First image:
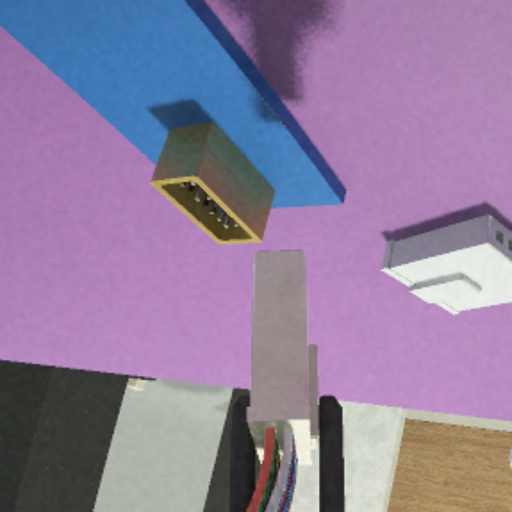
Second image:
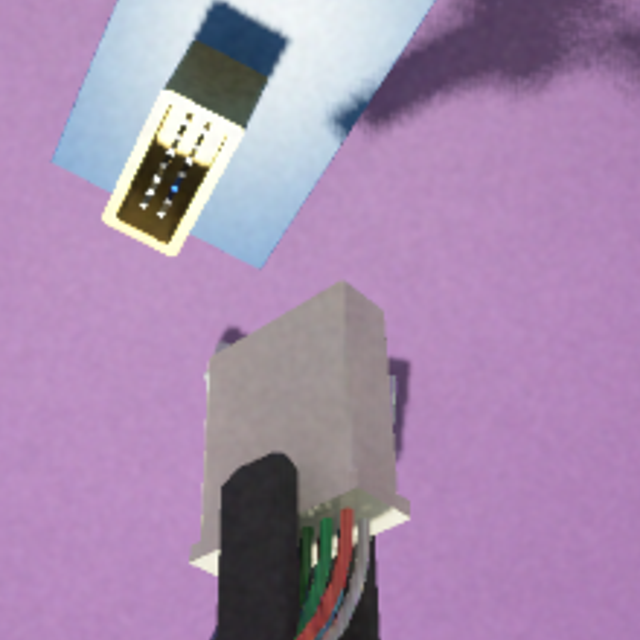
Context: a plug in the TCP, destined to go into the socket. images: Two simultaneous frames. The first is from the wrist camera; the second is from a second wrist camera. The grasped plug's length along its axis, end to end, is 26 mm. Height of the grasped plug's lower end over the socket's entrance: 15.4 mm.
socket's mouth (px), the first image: x=208, y=213
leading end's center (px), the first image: x=283, y=284
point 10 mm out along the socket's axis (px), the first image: x=193, y=260
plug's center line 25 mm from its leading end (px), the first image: x=282, y=435
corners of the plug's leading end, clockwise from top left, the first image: x=253, y=249, x=305, y=248, x=308, y=313, x=264, y=314
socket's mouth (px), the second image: x=168, y=177
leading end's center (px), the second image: x=294, y=335
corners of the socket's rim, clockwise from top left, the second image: x=170, y=101, x=230, y=132, x=168, y=246, x=113, y=218
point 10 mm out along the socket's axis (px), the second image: x=142, y=228
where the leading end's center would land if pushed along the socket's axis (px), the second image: x=322, y=248
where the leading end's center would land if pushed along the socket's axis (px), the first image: x=303, y=201
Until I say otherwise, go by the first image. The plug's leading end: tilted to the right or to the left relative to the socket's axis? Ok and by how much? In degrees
left, 11°
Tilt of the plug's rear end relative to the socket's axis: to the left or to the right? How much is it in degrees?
right, 11°
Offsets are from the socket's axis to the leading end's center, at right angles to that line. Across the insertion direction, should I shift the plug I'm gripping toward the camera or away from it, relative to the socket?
I should shift it away from the camera.
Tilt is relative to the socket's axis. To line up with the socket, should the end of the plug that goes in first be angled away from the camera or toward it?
toward
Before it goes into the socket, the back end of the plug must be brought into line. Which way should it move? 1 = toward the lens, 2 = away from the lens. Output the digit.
2
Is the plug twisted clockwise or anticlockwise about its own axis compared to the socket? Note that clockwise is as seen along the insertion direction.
clockwise
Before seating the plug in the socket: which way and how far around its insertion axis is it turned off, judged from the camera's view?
clockwise 24°
